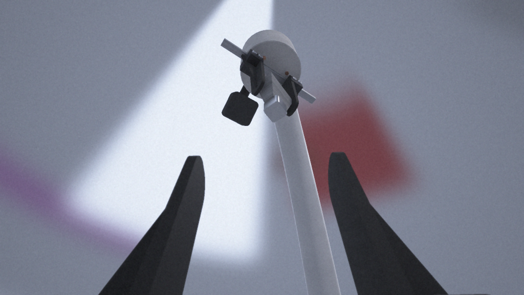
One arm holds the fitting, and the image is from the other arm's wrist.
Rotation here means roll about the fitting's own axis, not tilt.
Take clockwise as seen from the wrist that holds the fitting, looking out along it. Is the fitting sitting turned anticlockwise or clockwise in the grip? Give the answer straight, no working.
Anticlockwise

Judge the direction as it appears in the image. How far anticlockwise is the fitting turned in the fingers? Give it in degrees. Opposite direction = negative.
-19

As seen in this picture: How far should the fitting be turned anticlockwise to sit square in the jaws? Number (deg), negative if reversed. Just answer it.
19
